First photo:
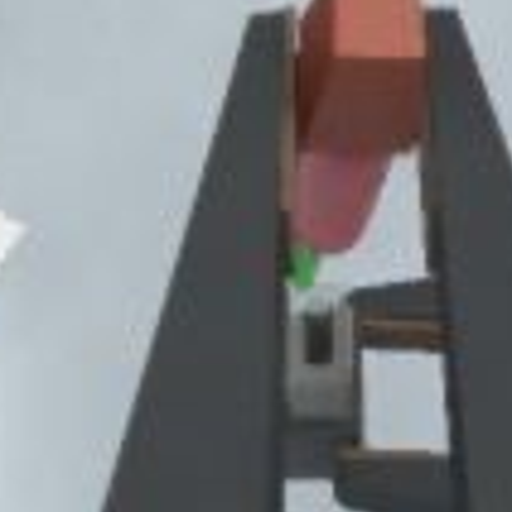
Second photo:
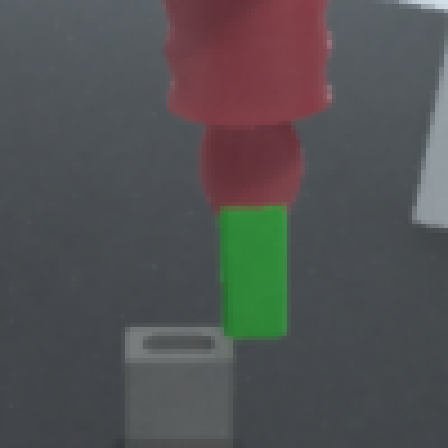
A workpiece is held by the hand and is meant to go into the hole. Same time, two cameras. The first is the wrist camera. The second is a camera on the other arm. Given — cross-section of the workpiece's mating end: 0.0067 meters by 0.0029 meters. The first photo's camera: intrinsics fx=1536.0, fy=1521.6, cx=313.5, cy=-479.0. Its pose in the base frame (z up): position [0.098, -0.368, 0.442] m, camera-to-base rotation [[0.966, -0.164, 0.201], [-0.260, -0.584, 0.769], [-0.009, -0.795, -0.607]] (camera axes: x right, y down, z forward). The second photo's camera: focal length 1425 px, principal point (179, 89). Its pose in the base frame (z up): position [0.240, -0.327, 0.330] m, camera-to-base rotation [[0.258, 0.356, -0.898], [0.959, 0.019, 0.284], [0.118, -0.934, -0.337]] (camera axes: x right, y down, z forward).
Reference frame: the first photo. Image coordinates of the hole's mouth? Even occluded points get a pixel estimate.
(317, 332)
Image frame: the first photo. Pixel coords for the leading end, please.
(301, 261)
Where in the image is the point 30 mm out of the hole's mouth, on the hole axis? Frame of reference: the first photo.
(308, 232)
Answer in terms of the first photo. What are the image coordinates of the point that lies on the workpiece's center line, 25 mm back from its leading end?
(324, 187)
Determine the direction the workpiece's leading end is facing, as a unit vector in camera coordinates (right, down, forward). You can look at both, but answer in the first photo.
[-0.10, 0.68, 0.72]
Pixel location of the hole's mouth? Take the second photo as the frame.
(179, 343)
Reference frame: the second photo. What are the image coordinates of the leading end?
(255, 330)
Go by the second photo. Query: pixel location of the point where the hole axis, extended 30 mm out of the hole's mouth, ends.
(179, 62)
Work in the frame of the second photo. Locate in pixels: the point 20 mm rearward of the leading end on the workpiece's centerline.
(250, 161)
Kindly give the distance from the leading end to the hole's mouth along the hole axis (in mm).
0 mm
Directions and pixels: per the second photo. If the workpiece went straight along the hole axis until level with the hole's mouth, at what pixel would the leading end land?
(254, 334)
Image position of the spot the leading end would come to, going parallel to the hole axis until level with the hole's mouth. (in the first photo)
(301, 263)
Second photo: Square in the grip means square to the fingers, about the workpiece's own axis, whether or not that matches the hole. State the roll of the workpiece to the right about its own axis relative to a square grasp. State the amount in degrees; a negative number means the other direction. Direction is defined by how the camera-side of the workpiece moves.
0
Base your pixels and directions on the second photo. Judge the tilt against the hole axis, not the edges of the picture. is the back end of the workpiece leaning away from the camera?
no
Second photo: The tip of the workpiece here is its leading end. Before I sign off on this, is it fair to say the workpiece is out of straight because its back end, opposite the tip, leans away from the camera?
No
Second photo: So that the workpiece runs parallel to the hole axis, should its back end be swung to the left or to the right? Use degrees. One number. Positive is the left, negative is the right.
-2
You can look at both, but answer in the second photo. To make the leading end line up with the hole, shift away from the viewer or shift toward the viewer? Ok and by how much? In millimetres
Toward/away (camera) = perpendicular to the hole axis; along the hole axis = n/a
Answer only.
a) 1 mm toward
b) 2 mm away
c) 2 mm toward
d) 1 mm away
c
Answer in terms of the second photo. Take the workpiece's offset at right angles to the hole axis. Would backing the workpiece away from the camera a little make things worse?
Yes
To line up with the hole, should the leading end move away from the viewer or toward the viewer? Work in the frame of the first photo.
Toward
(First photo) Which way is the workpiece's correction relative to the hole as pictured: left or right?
Right
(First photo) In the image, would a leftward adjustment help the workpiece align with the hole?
No
